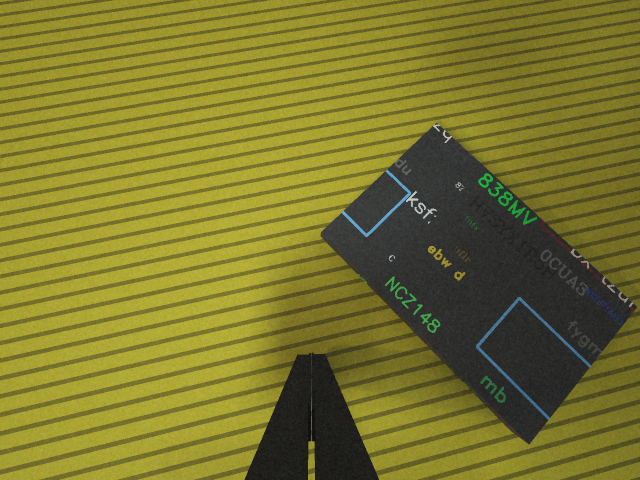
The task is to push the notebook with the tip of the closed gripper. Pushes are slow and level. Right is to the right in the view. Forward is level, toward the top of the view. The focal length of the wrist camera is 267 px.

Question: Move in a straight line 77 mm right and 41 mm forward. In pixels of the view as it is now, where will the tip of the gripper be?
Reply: (459, 282)

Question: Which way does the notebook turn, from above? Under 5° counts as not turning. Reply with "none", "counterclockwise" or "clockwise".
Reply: none

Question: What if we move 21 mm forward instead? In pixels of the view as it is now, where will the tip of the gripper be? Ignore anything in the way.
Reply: (311, 322)
